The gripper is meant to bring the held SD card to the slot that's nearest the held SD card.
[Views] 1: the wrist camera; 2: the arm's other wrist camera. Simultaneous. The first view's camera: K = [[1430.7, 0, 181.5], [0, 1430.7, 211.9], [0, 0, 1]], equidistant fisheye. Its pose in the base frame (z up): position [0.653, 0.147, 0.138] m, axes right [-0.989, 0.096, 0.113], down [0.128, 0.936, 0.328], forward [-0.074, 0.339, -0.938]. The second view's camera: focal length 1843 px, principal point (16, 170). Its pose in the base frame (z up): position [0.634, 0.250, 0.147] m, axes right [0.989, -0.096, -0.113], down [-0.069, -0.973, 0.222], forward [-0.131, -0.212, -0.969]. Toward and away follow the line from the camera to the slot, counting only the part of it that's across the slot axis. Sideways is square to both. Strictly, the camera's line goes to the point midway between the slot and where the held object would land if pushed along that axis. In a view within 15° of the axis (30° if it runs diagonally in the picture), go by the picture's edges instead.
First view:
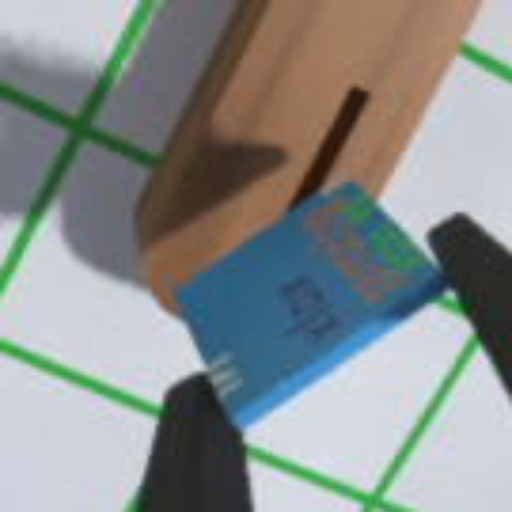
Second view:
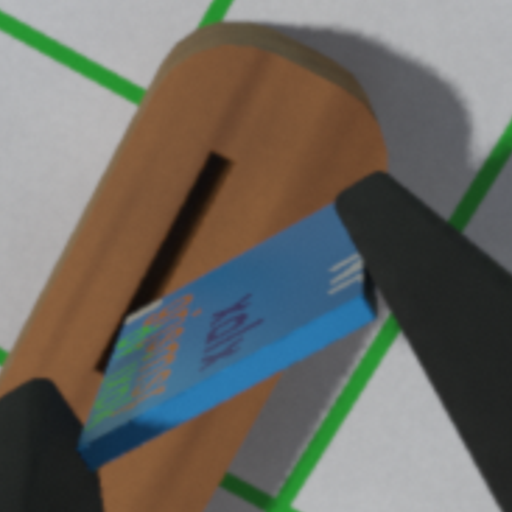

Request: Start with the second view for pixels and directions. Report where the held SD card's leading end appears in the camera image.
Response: (248, 262)

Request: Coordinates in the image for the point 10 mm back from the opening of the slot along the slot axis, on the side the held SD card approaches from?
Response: (159, 298)

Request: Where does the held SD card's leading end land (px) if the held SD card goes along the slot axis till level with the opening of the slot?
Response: (247, 234)

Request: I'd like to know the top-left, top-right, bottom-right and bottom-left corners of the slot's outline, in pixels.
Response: (211, 150), (235, 162), (116, 381), (93, 370)

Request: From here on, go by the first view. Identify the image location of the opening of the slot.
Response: (314, 179)

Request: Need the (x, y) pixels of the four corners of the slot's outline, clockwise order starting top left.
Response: (352, 85), (370, 94), (276, 270), (259, 263)

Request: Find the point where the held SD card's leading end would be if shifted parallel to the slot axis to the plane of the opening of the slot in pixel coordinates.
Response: (249, 210)

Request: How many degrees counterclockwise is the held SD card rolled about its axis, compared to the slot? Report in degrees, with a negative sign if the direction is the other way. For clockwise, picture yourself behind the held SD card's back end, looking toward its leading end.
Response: -31

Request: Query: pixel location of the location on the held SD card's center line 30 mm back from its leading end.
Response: (336, 345)

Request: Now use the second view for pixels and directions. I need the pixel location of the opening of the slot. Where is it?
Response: (163, 268)

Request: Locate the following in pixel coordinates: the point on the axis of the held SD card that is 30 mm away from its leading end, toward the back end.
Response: (224, 377)

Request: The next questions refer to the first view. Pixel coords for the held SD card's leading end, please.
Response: (262, 238)

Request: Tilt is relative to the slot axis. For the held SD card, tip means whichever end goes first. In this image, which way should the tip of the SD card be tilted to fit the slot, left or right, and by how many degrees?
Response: Right, 4 degrees

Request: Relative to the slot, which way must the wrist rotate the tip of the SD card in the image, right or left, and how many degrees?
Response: Right, 4 degrees

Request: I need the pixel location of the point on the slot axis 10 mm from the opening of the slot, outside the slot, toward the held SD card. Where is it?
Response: (331, 207)
